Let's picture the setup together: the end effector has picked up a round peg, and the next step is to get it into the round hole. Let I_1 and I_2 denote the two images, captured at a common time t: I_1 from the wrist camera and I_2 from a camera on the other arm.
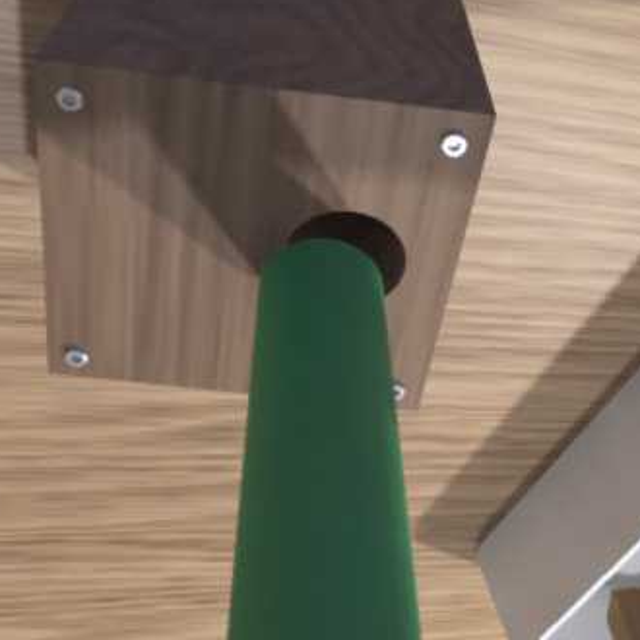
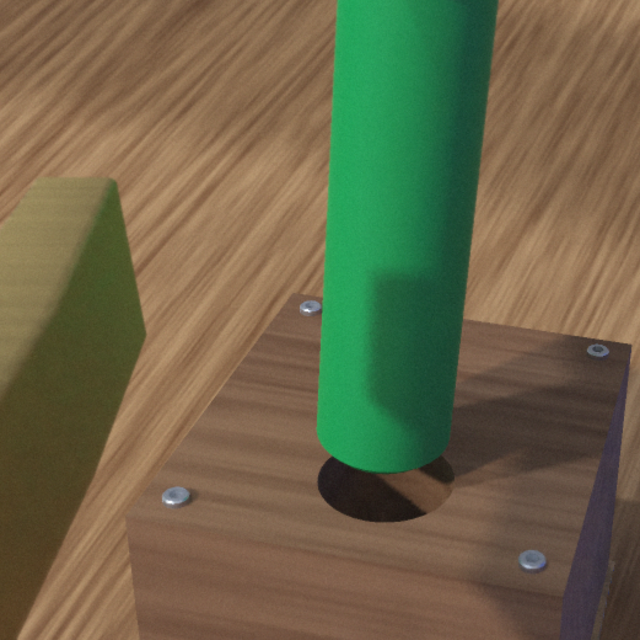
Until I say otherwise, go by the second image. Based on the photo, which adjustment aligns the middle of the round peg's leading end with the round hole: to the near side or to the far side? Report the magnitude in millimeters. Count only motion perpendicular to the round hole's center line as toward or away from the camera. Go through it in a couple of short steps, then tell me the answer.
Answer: The second image: tip at (382, 440), round hole at (386, 479)
The first image: tip at (320, 284), round hole at (343, 261)
Let g be the gap along the axis, d the offset away from the second image's camera, and s the offset to the right in the second image
s ≈ -0.6 mm
In the second image it looks 6.0 mm out along the axis: 0.8 g + 0.6 d = 6.0
In the first image it looks -3.9 mm across the axis (right is positive): -0.99 d - 0.15 s = -3.9
Solving: g = 4.5 mm, d = 4.0 mm
=> 4.0 mm to the near side
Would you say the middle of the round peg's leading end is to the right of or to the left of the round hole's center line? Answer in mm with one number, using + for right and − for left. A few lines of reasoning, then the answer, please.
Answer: Tip at (382, 440), round hole at (386, 479)
Gap along the axis ≈ 4.4 mm
Pushed straight in, it lands at (382, 463)
Its miss has a component of 3.6 px left
Scale that way ≈ 6.47 px/mm
Offset = 3.6 / 6.47 = 0.6 mm
=> -0.6
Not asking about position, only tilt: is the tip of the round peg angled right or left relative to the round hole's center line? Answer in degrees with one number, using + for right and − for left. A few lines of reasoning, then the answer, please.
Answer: Tip at (382, 440)
50 mm back along its center line: (406, 145)
If it were straight, that would be at (383, 139)
The difference has a component of 23.4 px right
At about 7.37 px/mm, that's 23.4 / 7.37 = 3.2 mm
Its rear end leans asin(3.2 / 50) = 4° that way, so its tip points left
=> -4
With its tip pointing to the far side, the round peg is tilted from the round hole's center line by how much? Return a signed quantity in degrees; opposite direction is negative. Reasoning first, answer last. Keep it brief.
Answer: Tip at (382, 440)
50 mm back along its center line: (406, 145)
If it were straight, that would be at (383, 139)
The difference has a component of 4.7 px to the near side
At about 2.89 px/mm, that's 4.7 / 2.89 = 1.6 mm
Its rear end leans asin(1.6 / 50) = 2° that way, so its tip points to the far side
=> +2
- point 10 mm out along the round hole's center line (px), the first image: (344, 300)
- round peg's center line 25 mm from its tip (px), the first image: (321, 387)
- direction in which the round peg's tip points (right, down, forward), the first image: [0.00, -0.48, 0.88]
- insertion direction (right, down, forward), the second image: [-0.05, 0.87, 0.49]
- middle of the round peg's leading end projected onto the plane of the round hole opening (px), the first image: (321, 267)
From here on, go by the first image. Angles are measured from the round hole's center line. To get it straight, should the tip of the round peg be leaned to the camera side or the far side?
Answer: Lean it 4° to the camera side.
